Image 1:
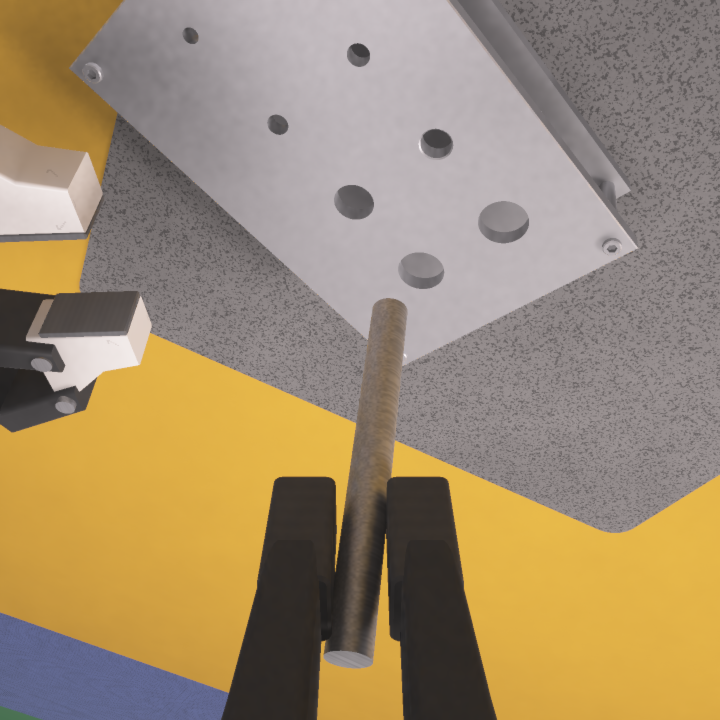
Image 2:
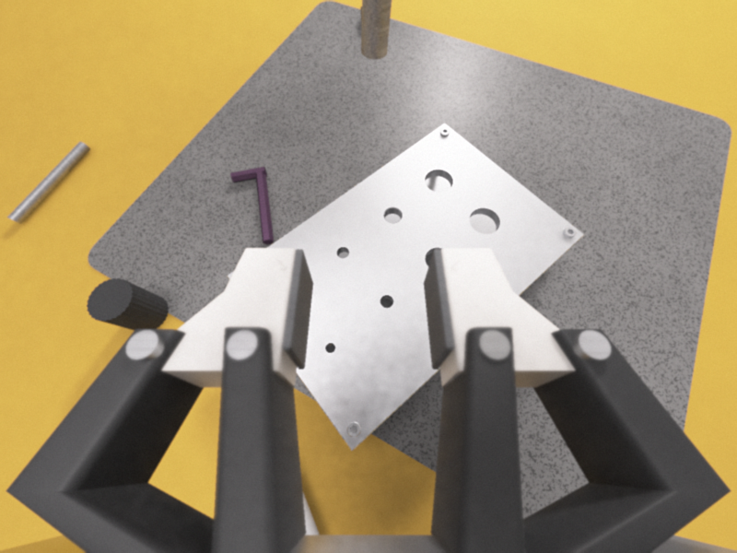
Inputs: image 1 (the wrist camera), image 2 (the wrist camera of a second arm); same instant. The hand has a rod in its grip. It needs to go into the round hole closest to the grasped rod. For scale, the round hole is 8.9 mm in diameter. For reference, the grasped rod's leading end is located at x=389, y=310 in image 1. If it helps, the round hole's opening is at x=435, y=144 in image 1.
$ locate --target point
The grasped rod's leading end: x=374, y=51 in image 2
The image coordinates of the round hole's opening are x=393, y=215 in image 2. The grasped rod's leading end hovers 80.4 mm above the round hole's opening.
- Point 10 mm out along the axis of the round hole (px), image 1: x=431, y=163
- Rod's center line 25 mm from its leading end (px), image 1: x=377, y=412
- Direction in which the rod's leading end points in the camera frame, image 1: [0.11, -0.76, 0.64]
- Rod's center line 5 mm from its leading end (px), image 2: x=375, y=30
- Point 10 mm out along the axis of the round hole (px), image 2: x=394, y=203
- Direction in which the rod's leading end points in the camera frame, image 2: [-0.05, 0.42, 0.91]
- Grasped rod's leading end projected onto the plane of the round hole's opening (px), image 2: x=375, y=215
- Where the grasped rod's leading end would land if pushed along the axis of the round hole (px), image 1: x=435, y=115
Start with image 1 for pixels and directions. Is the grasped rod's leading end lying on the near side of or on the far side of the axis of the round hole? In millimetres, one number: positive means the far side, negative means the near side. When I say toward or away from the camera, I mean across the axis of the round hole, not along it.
-8.6
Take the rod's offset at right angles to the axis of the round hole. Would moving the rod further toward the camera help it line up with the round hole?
No
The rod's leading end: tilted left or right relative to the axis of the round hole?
Left
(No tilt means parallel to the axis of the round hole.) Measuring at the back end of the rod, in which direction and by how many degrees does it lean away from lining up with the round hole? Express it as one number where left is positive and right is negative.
-4°
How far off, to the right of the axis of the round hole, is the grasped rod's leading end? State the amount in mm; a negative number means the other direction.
-2.0
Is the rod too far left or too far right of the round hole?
left
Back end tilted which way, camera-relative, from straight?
Away from the camera.
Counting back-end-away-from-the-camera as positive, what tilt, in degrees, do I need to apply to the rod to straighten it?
-3 degrees
